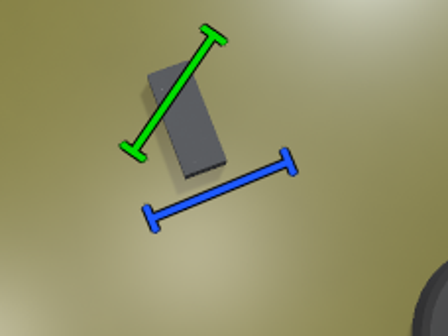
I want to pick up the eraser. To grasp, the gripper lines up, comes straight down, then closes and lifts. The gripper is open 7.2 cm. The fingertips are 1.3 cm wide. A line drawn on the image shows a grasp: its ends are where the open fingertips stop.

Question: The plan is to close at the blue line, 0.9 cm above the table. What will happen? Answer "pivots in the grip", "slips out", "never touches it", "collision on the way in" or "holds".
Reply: never touches it
